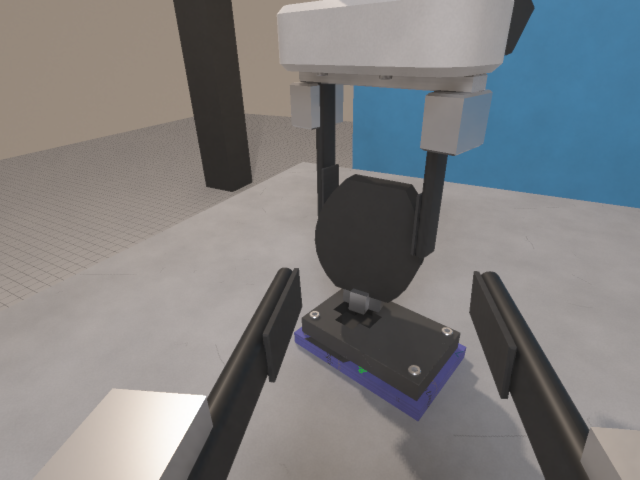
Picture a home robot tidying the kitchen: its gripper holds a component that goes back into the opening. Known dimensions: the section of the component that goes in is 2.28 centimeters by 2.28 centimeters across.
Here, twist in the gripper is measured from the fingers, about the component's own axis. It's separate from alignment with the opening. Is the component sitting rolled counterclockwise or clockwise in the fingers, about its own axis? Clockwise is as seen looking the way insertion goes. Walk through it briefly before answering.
Across its bottom, its midline runs from [346, 297] to [380, 308]
Square in the fingers, that would run from [349, 294] to [378, 311]
So it's rolled about 18° counterclockwise
Answer: counterclockwise
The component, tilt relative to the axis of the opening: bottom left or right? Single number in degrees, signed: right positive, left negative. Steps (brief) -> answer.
Bottom at [363, 302]
50 mm back along its center line: [373, 224]
If it were straight, that would be at [366, 226]
The difference has a component of 7.3 px right
At about 1.9 px/mm, that's 7.3 / 1.9 = 3.8 mm
Its top leans asin(3.8 / 50) = 4° that way, so its bottom points left
Answer: -4
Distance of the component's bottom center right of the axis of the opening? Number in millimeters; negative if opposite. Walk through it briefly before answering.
Bottom at [363, 302], opening at [357, 313]
Gap along the axis ≈ 4.1 mm
Pushed straight in, it lands at [363, 308]
Its miss has a component of 5.8 px right
Scale that way ≈ 1.71 px/mm
Offset = 5.8 / 1.71 = 3.4 mm
Answer: 3.4
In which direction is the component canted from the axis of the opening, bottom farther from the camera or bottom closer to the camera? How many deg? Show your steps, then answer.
If it were straight, the component would be seen about 53° from end-on
It's seen about 56° from end-on
Its top leans 56 - 53 = 3° farther from the camera, so its bottom points closer to the camera
Answer: closer, 3°
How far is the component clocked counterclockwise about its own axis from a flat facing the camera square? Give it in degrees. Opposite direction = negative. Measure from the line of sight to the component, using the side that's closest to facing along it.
-17
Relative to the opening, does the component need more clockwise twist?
Yes.
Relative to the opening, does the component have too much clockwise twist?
No.
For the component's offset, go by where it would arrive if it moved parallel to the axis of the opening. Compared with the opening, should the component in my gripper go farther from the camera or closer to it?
It should go closer to the camera.
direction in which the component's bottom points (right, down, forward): [-0.06, 0.90, 0.42]
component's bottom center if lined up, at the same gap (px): [357, 307]
